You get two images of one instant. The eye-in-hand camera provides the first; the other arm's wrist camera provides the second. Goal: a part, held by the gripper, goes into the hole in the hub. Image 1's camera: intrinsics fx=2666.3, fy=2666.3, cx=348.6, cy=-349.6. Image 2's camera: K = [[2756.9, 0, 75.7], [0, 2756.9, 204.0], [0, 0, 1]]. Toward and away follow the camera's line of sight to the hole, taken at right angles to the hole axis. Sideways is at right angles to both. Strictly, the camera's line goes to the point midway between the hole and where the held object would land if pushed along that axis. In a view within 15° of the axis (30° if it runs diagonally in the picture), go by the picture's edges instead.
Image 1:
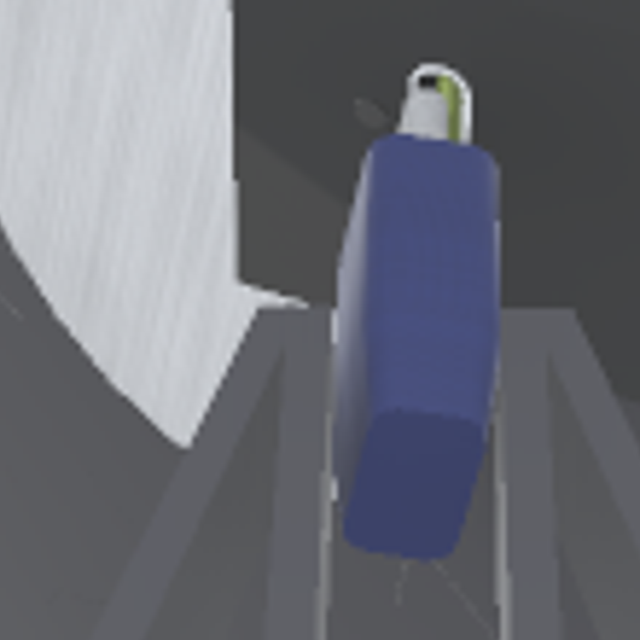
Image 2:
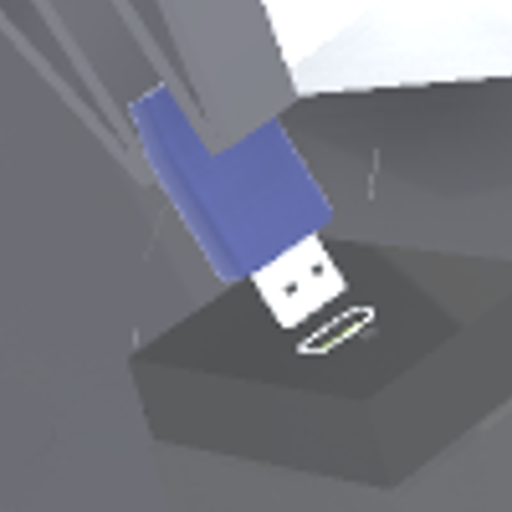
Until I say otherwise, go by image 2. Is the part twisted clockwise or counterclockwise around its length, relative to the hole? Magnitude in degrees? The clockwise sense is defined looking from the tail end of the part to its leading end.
clockwise, 9.8°
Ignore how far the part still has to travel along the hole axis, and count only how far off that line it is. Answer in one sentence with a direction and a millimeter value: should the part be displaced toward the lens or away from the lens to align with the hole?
It should be displaced 1.3 mm away from the lens.
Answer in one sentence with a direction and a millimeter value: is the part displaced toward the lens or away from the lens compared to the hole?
It is displaced 1.3 mm toward the lens.
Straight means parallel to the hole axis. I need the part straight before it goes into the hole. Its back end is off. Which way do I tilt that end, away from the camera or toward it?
Toward the camera.
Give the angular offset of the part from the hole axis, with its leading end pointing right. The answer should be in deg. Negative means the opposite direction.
14.8
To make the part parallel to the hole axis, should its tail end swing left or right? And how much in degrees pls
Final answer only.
right, 14.8°
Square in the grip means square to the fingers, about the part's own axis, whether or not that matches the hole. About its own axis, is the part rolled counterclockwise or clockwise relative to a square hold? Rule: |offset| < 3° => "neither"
clockwise
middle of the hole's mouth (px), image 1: (438, 128)
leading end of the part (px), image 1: (416, 141)
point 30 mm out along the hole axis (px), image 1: (239, 476)
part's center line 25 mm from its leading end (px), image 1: (414, 447)
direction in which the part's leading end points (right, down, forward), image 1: [0.03, -0.48, 0.88]
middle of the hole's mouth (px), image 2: (336, 331)
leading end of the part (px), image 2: (315, 308)
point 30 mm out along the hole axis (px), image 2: (257, 65)
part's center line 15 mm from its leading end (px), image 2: (239, 183)
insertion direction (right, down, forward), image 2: [0.29, 0.89, 0.34]
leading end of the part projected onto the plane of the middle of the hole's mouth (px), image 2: (325, 340)
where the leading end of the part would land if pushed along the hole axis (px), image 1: (438, 104)
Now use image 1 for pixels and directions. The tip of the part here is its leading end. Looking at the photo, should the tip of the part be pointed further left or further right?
It should be pointed further right.
